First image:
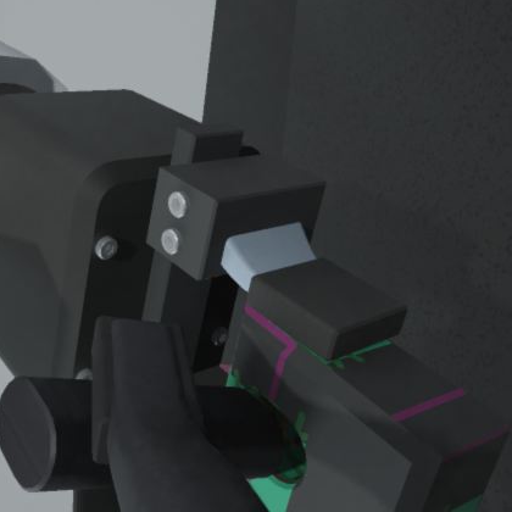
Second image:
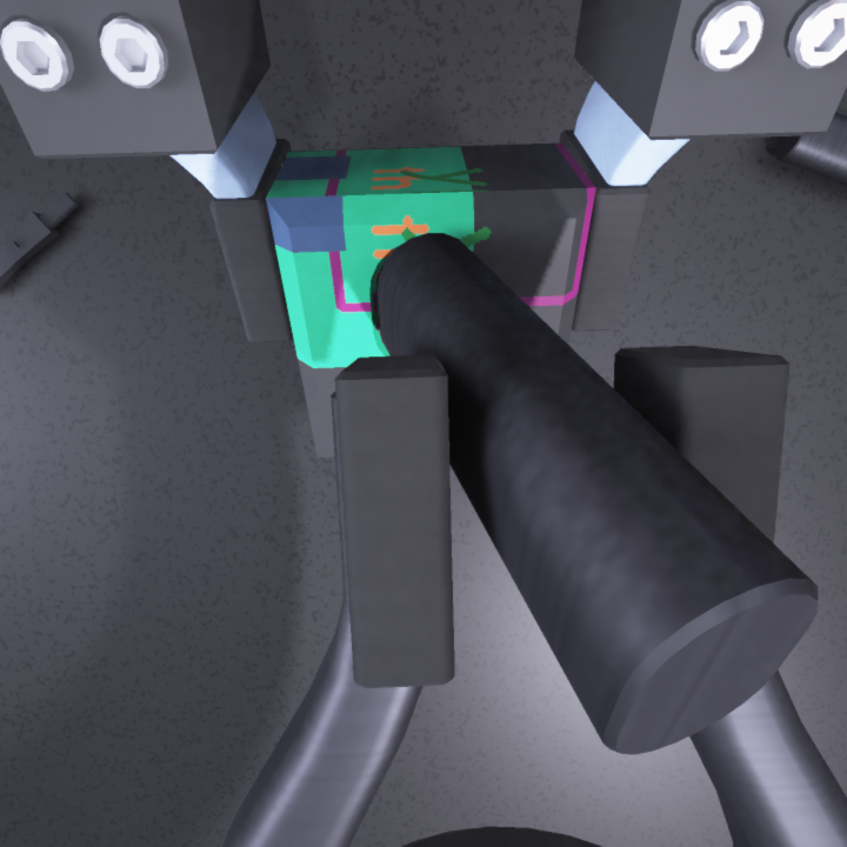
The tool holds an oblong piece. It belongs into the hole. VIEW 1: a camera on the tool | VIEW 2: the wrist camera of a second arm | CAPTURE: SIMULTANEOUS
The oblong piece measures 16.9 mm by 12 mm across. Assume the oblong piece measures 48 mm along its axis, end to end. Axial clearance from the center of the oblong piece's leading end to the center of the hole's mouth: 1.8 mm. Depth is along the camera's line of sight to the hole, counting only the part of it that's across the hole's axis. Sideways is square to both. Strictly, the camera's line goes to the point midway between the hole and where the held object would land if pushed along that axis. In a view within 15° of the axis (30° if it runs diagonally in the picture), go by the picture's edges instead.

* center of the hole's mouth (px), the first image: (265, 437)
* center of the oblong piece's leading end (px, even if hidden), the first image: (248, 431)
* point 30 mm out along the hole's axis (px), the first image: (126, 488)
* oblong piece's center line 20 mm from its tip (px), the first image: (168, 431)
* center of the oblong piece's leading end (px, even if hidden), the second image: (427, 302)
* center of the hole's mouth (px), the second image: (427, 311)
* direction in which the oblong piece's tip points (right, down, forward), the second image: [-0.32, -0.60, 0.74]
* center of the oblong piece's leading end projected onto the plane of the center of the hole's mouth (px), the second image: (426, 294)
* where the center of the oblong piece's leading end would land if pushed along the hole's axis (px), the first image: (256, 428)
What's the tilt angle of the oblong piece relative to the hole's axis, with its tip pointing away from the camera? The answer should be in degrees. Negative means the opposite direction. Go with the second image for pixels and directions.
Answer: 1
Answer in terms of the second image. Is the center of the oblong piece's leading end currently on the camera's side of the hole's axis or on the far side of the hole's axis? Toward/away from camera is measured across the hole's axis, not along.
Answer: camera's side
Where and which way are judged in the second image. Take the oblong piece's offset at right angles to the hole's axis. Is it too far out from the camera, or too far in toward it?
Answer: Too far in toward the camera, 2.4 mm.
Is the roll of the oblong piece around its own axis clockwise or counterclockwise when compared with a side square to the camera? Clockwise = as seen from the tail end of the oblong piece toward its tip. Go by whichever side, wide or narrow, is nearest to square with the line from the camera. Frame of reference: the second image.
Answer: clockwise
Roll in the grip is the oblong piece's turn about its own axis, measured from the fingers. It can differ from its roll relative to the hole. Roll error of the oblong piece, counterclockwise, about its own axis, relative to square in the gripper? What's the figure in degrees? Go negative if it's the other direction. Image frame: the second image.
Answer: 0
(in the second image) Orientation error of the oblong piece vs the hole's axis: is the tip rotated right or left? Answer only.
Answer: left
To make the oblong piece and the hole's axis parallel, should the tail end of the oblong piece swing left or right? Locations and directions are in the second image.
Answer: left
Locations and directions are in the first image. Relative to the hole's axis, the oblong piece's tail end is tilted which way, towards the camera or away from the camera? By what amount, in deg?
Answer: towards, 13 degrees
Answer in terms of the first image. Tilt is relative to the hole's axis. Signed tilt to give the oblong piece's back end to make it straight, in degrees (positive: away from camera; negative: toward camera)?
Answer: +13°
